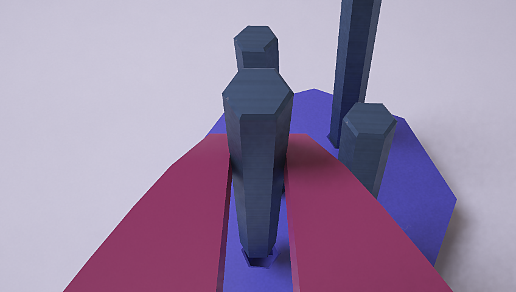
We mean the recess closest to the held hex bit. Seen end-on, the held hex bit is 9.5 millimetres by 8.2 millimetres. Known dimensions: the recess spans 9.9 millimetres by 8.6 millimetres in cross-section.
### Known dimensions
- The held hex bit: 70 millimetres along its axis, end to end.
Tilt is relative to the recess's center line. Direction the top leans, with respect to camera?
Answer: Toward the camera.

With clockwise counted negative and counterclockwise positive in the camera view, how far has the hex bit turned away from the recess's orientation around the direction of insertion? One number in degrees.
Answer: +6°

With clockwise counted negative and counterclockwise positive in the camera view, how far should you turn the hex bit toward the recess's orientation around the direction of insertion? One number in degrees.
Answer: -6°

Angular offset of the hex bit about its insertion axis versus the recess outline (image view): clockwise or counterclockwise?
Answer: counterclockwise

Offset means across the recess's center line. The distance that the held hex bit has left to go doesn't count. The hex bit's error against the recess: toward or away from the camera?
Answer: Toward

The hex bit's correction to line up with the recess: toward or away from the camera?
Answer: Away

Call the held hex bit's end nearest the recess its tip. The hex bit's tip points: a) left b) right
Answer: a

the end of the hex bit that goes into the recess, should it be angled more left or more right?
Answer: right

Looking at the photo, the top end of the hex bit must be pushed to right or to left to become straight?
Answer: left
